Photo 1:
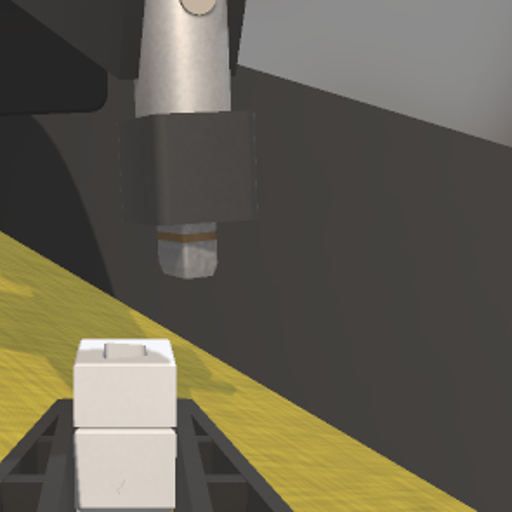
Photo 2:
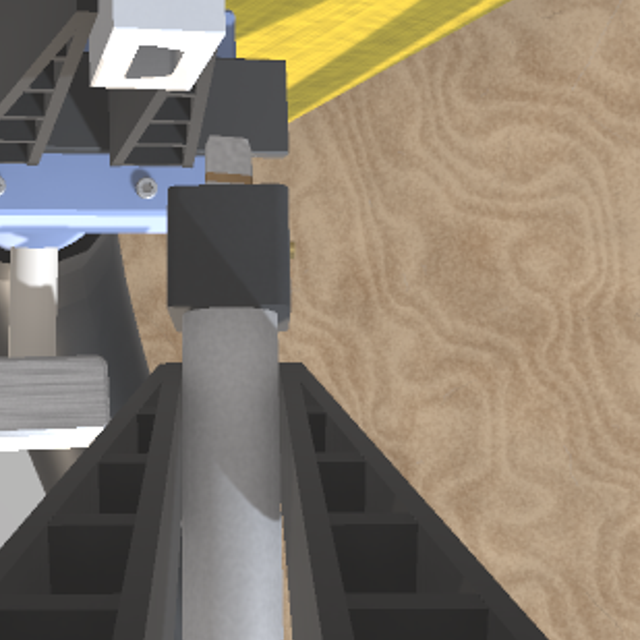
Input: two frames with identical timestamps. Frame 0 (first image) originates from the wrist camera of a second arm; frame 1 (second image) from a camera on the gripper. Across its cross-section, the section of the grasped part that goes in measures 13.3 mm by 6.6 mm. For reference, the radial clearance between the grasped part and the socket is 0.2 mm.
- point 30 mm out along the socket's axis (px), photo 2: [163, 263]
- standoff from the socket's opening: 13 mm
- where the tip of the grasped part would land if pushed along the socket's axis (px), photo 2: [224, 66]
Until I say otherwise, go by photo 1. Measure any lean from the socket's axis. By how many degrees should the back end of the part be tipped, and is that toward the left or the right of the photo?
3°, toward the right.
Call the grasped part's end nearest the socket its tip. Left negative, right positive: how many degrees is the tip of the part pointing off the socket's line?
3°
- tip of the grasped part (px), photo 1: [189, 274]
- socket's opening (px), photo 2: [154, 62]
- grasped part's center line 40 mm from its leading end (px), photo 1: [178, 24]
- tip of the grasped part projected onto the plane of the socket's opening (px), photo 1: [189, 350]
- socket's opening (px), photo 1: [124, 350]
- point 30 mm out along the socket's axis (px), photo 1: [124, 167]
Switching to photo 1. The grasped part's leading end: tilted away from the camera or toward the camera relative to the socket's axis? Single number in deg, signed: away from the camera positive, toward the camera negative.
-1
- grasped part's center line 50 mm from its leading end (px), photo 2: [232, 497]
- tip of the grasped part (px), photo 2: [229, 147]
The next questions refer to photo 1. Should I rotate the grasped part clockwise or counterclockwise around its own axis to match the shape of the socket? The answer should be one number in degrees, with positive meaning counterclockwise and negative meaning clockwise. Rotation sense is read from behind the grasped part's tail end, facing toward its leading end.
-16
